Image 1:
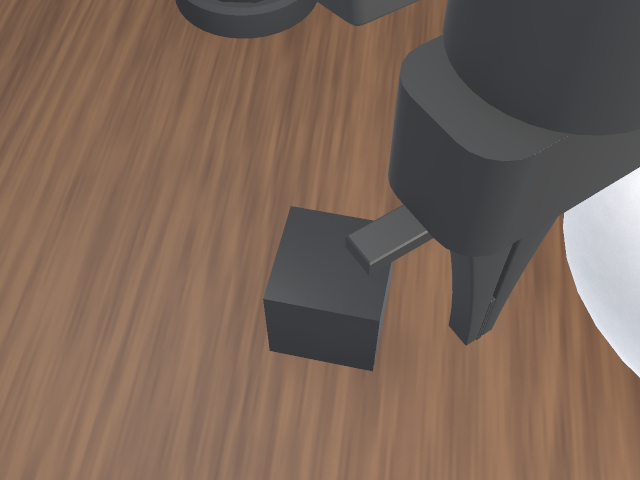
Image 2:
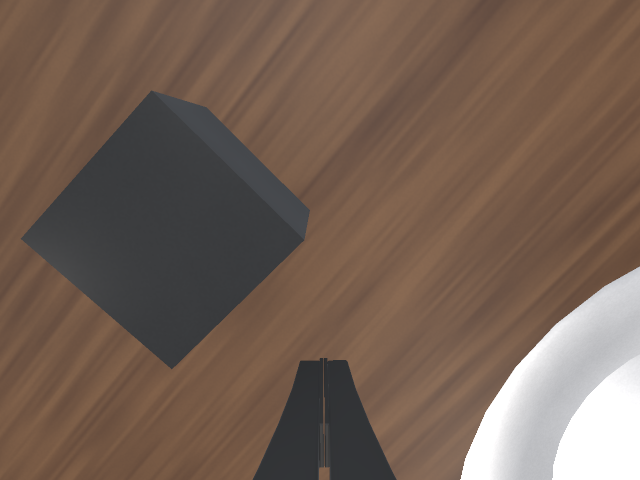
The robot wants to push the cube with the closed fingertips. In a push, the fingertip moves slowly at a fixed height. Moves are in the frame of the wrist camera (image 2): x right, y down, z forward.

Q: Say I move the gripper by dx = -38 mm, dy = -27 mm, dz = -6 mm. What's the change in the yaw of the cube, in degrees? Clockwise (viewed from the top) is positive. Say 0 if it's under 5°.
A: 26

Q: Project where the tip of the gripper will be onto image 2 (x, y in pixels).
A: (193, 286)

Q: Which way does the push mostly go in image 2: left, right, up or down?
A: left

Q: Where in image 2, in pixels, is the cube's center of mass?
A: (191, 221)
